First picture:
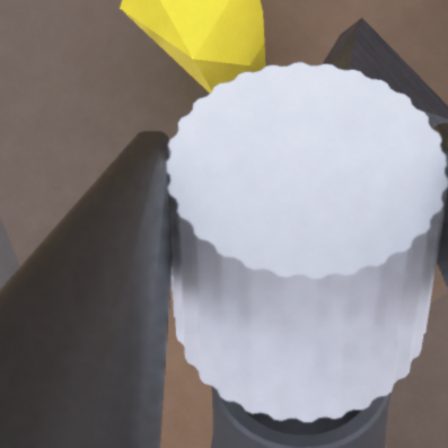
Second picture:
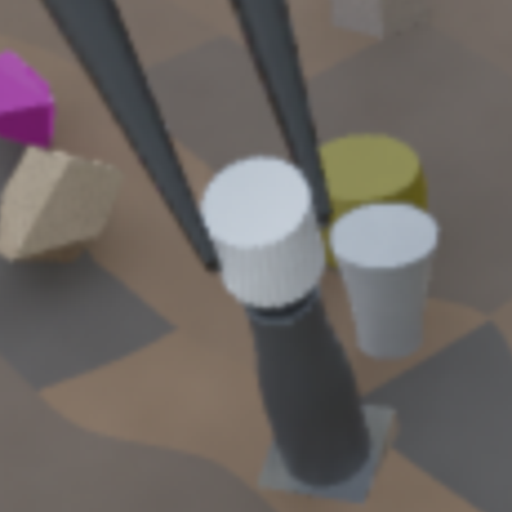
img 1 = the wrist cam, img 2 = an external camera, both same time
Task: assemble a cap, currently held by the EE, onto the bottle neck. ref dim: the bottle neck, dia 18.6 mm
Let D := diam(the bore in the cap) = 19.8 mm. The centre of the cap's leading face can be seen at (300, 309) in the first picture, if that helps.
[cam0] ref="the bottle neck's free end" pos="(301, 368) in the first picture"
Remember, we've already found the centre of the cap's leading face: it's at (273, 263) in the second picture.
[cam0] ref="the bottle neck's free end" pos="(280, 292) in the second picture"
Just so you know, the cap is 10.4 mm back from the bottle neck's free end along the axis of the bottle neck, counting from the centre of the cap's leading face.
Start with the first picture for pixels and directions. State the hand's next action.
It's lined up and straight, so guide it straight on.
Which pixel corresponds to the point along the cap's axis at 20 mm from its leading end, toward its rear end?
(306, 175)
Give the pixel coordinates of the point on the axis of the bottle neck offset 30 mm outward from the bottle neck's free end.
(310, 178)
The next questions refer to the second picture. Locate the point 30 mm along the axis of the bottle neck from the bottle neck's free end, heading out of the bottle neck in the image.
(255, 209)
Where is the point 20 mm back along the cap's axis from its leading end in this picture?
(256, 207)
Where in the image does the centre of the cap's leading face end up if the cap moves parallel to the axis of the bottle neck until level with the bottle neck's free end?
(281, 291)
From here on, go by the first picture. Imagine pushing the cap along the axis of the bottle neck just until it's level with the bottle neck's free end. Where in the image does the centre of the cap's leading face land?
(297, 368)
